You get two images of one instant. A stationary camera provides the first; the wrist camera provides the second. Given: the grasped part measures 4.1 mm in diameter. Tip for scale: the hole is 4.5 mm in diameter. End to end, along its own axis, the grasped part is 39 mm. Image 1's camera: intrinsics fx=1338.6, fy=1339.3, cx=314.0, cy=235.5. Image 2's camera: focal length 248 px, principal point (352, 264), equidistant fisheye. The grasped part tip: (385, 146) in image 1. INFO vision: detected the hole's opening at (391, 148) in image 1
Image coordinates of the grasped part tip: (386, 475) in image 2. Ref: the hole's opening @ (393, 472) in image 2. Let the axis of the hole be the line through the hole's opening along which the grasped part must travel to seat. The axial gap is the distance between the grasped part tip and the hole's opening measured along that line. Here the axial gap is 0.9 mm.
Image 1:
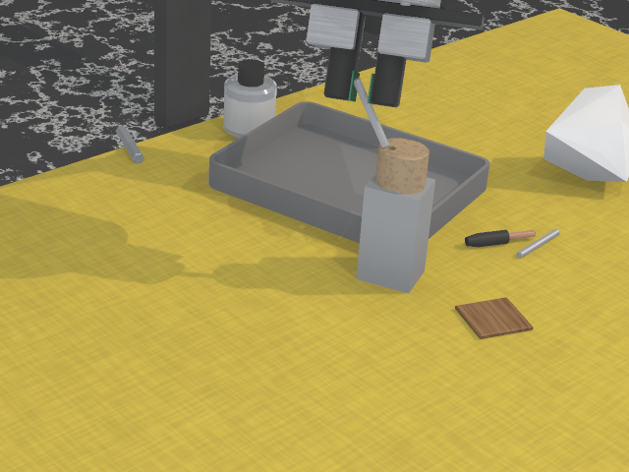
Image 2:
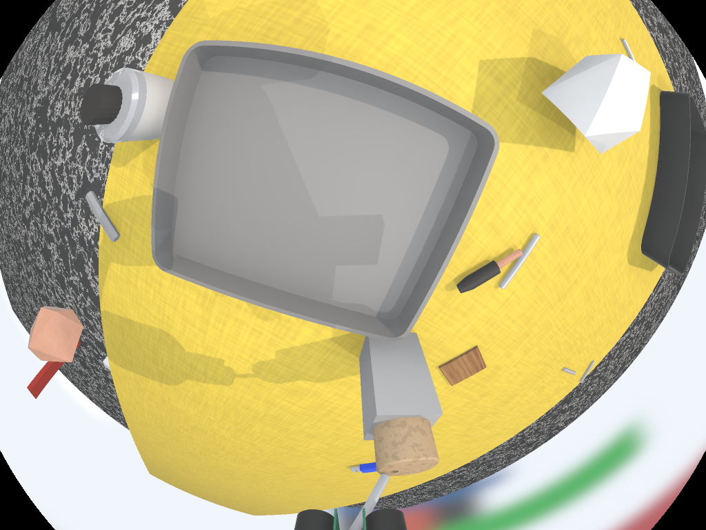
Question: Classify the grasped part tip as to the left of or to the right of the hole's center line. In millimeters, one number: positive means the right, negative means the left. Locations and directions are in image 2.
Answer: -3.1
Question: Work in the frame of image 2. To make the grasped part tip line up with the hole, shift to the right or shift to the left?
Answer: Right
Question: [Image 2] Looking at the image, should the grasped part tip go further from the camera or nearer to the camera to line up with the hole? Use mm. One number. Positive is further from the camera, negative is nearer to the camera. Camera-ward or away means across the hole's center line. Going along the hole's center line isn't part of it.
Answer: -0.2
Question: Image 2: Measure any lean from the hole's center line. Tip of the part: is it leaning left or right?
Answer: Right.
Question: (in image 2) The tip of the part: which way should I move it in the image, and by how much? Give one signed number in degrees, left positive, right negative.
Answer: 28°
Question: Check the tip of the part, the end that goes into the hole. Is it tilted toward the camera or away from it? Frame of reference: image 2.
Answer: Away from it
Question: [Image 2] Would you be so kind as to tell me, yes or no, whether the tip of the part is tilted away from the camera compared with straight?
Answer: Yes
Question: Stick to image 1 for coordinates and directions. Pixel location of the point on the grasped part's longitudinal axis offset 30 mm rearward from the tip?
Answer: (362, 94)
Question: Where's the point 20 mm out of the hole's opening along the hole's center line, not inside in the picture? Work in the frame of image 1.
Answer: (395, 113)
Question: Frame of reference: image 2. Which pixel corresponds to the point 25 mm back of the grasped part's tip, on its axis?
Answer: (358, 523)
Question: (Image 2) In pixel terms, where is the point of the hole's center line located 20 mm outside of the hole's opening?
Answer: (398, 514)
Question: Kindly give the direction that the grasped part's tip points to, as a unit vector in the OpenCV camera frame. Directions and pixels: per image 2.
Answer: [0.46, -0.34, 0.82]
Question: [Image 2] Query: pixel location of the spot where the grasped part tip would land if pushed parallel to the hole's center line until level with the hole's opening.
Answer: (385, 473)
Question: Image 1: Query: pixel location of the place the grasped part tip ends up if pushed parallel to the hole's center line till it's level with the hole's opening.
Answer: (385, 147)
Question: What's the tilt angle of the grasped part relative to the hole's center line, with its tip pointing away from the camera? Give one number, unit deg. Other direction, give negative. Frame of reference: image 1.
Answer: -7
